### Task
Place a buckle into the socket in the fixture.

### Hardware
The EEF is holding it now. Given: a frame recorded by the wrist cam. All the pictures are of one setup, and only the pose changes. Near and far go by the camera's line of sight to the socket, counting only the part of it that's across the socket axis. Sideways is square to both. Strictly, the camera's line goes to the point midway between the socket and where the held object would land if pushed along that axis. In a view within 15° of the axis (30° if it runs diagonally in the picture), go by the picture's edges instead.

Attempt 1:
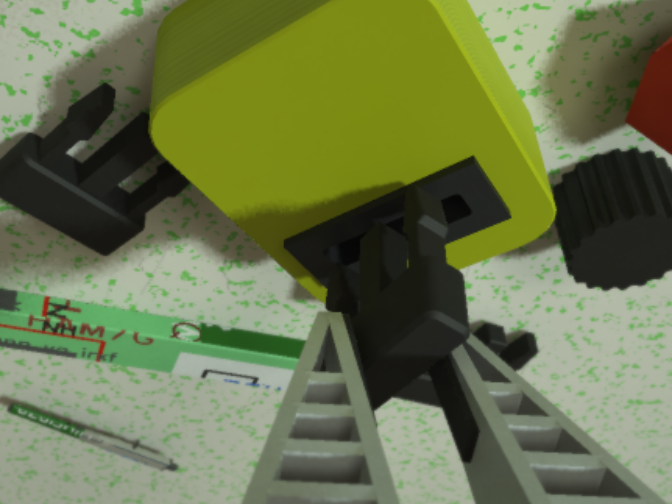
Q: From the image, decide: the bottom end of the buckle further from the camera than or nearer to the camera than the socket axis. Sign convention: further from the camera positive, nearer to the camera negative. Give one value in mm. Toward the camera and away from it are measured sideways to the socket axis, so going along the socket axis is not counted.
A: -2.3
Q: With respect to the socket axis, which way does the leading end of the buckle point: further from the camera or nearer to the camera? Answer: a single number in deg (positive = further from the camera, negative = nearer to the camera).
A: 11
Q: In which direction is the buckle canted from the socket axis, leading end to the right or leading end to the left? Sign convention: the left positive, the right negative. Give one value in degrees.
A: -4
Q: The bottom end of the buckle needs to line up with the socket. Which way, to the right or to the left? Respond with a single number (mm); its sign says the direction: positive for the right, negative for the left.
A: 2.7
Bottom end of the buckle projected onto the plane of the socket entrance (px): [381, 228]
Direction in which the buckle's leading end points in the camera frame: [0.10, -0.72, 0.69]
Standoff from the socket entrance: 2.6 mm

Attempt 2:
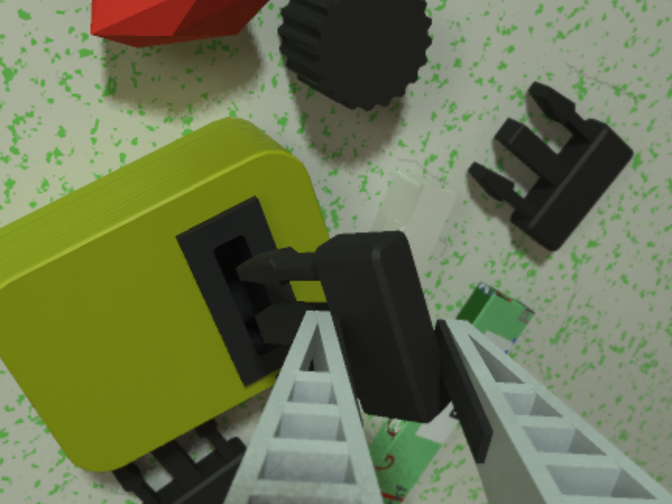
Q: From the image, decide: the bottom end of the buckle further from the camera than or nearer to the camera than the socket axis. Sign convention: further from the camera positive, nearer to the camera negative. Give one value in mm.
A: -3.0
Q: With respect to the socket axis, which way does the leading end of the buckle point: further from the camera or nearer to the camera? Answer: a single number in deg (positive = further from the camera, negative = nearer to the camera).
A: 5
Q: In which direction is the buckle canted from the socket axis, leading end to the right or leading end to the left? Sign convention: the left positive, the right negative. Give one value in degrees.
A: 30
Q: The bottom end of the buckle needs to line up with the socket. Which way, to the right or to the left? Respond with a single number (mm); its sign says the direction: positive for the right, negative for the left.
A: 0.1
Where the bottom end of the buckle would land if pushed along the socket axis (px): [244, 290]
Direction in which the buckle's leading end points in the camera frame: [-0.65, -0.05, 0.76]
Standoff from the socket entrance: 15.7 mm

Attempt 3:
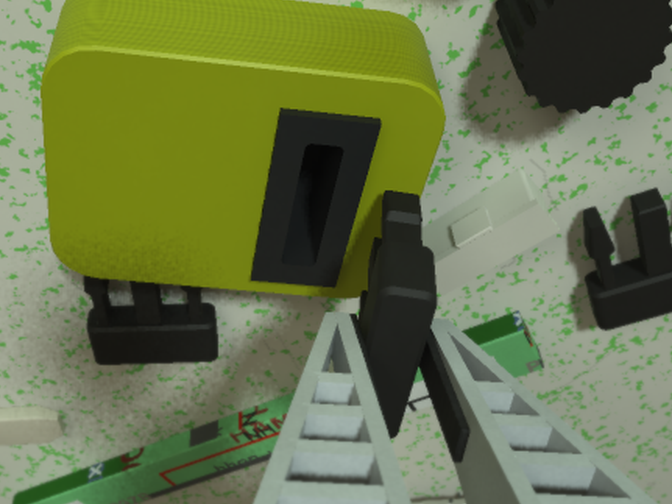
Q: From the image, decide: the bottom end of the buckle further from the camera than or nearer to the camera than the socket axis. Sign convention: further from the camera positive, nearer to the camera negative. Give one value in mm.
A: 11.8
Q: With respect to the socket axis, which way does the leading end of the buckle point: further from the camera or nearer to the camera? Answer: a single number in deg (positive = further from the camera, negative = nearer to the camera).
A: 10
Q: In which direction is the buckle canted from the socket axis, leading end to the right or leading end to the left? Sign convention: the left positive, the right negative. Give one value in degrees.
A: -6
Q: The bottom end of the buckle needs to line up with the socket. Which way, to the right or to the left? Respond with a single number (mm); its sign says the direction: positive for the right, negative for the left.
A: -15.6
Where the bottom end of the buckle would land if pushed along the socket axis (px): [386, 239]
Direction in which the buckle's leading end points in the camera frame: [0.13, -0.62, 0.77]
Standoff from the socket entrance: 3.8 mm

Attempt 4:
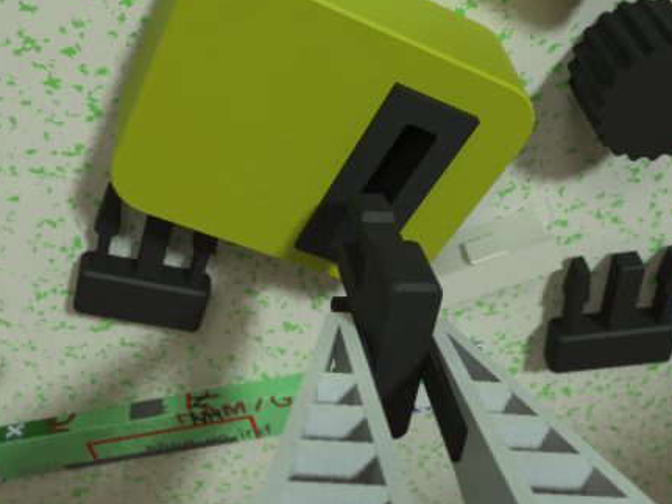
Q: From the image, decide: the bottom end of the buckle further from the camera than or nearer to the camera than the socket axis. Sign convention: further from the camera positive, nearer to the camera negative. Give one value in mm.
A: 7.7
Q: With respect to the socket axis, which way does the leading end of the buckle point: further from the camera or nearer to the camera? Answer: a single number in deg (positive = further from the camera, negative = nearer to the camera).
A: 7
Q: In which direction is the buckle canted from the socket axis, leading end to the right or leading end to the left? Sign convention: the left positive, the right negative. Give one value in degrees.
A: 6
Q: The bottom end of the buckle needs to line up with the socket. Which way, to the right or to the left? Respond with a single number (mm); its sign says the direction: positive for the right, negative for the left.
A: 8.6
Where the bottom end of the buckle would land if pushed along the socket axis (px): [350, 224]
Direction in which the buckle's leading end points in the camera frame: [-0.09, -0.60, 0.79]
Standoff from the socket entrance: 10.4 mm

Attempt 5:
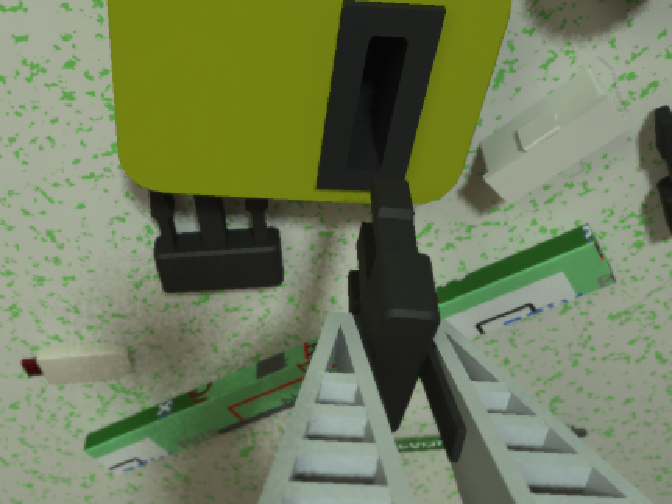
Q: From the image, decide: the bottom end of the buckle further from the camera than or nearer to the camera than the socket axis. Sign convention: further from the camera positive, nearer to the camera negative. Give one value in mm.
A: 18.0
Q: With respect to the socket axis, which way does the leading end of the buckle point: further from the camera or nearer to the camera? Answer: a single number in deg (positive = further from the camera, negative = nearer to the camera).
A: 0
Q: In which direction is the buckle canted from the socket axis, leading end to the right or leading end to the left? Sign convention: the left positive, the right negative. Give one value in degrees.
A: -1
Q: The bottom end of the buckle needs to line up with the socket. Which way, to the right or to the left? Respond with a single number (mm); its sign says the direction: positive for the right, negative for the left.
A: 3.4
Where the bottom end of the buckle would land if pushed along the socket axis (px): [368, 175]
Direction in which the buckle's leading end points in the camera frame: [0.03, -0.75, 0.66]
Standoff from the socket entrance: 19.9 mm

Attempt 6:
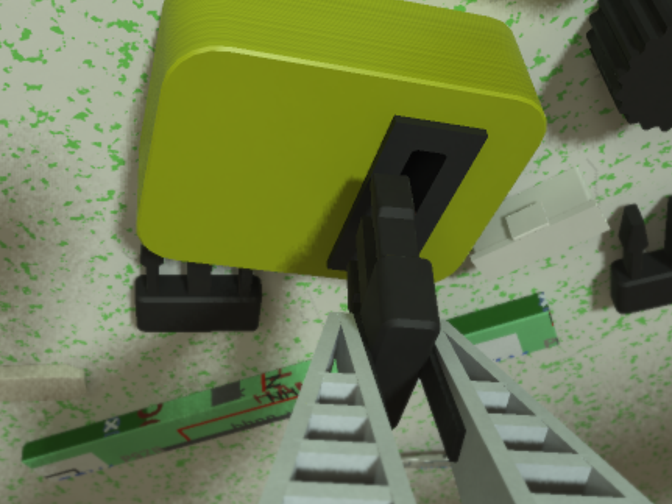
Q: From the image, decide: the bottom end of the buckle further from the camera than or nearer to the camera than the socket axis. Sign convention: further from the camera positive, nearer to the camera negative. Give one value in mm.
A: -4.5
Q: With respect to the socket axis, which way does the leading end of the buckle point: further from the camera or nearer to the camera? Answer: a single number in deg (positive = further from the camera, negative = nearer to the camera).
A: 2
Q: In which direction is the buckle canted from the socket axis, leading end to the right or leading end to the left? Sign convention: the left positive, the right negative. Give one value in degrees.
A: -4
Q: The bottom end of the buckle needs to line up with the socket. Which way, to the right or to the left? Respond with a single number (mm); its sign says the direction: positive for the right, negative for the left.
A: 6.1
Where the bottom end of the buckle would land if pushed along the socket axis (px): [371, 200]
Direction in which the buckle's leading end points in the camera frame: [0.03, -0.80, 0.60]
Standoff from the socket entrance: 7.6 mm
